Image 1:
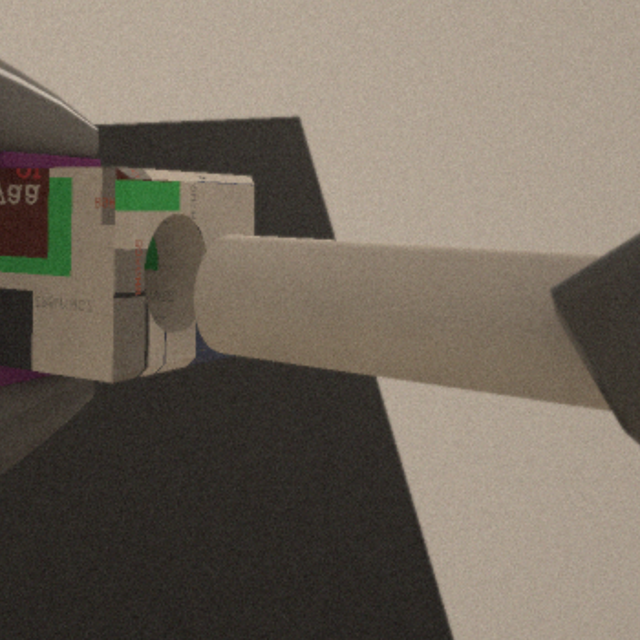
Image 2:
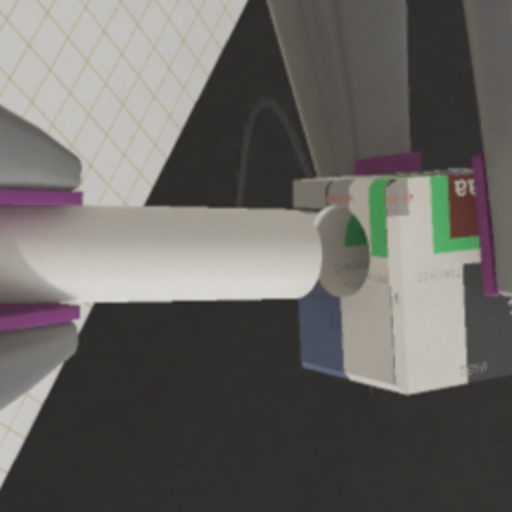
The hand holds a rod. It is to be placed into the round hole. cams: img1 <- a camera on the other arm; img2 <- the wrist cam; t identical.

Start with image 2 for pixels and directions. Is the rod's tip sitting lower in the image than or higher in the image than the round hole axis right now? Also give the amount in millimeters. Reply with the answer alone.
0 mm
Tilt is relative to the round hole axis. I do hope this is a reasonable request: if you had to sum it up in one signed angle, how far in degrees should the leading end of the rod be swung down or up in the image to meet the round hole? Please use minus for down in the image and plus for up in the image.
+5°
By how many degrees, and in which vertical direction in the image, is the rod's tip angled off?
5° down
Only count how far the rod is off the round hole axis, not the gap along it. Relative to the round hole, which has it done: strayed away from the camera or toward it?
away
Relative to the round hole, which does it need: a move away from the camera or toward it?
toward
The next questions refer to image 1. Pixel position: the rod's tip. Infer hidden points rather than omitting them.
[229, 293]
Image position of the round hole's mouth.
[177, 273]
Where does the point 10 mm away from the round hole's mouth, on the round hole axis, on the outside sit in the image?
[237, 277]
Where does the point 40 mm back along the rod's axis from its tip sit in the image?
[517, 322]
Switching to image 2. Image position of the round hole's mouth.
[338, 251]
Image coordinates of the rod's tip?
[293, 253]
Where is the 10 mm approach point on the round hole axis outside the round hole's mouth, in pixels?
[296, 256]
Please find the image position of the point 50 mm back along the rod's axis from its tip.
[58, 253]
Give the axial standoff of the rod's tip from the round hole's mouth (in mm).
9 mm
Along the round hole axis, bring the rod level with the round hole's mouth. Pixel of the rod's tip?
[329, 249]
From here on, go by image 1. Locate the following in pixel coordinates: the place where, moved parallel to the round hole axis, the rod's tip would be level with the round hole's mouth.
[176, 289]
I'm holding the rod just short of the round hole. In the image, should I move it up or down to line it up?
up
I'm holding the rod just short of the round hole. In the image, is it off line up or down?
down
